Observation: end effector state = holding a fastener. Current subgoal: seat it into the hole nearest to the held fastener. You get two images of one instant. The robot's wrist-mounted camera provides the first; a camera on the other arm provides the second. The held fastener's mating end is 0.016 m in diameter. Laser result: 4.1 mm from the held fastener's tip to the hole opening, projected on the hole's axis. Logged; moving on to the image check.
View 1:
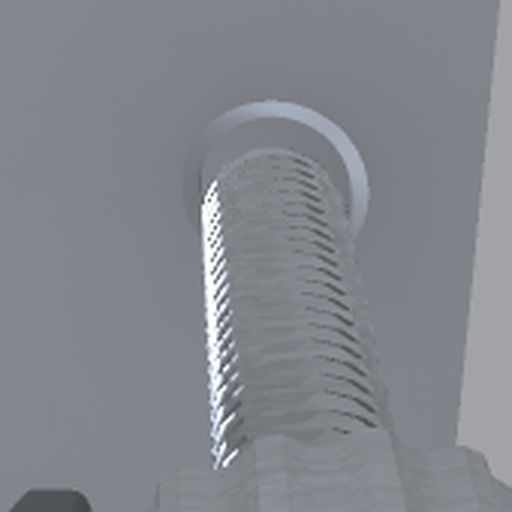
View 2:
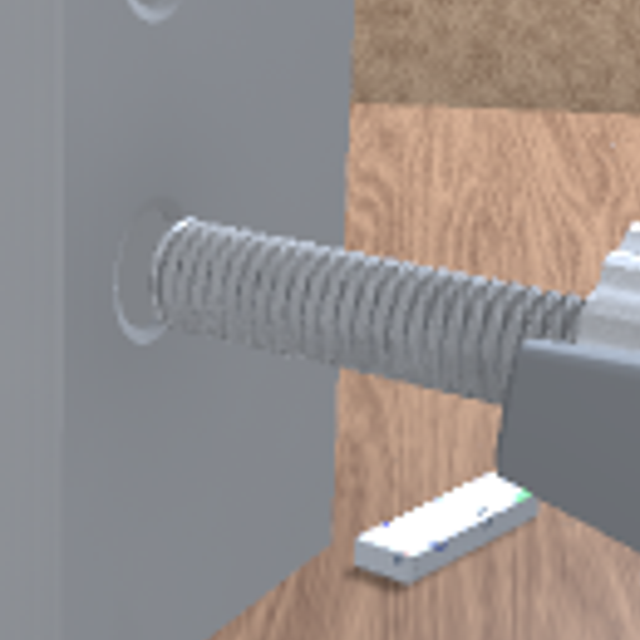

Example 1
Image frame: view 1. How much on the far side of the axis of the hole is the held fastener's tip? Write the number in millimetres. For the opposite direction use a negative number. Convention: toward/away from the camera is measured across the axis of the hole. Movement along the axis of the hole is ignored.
0

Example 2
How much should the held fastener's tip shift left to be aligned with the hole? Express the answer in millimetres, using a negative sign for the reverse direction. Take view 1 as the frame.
0

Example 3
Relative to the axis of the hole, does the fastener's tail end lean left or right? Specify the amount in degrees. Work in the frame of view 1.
Right, 6.3°

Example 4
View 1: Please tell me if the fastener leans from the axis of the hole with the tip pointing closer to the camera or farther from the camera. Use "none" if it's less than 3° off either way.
none
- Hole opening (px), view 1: (275, 193)
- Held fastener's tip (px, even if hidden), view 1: (272, 212)
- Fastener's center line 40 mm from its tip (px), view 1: (301, 422)
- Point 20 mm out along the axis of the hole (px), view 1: (266, 283)
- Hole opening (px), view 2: (153, 270)
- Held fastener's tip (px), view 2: (179, 272)
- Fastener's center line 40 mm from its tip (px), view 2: (429, 327)
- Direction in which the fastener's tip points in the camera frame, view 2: [-0.80, -0.18, 0.57]
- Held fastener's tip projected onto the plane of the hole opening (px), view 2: (154, 268)
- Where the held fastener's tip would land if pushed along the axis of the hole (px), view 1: (274, 195)

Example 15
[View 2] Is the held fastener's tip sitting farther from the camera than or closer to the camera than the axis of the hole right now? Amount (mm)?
0 mm
